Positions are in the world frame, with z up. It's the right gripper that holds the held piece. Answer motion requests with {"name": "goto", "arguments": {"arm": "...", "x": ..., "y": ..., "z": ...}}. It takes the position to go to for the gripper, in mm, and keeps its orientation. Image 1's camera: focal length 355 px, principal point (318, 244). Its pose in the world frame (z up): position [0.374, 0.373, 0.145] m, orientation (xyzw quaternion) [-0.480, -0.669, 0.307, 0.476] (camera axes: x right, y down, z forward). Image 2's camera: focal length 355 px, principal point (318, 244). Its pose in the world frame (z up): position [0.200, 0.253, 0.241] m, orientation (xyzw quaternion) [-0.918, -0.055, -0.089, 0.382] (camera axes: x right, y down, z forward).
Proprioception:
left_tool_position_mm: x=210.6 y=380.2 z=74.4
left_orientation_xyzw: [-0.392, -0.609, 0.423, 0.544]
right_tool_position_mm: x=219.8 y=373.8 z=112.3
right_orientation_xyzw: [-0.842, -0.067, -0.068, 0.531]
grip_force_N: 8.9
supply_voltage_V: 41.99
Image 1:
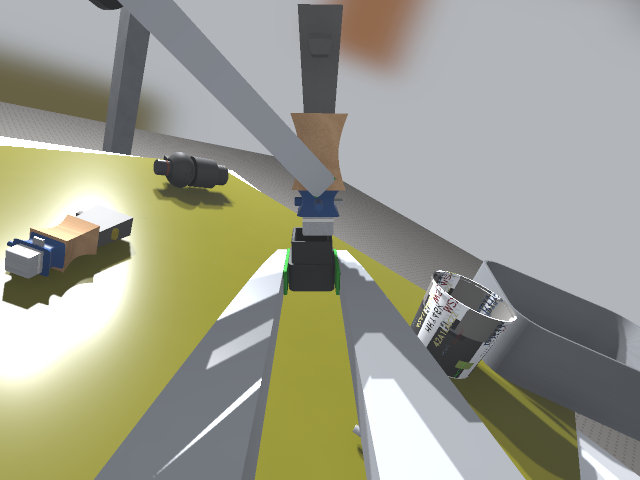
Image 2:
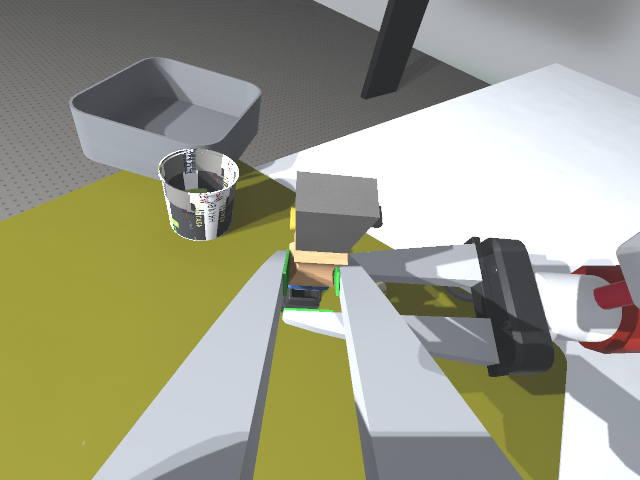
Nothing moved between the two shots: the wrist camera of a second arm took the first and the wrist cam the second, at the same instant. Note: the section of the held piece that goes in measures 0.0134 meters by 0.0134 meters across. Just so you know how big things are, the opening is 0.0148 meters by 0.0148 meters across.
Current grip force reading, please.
8.9 N

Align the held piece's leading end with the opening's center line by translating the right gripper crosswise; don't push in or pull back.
{"name": "goto", "arguments": {"arm": "right", "x": 220.2, "y": 371.3, "z": 111.4}}
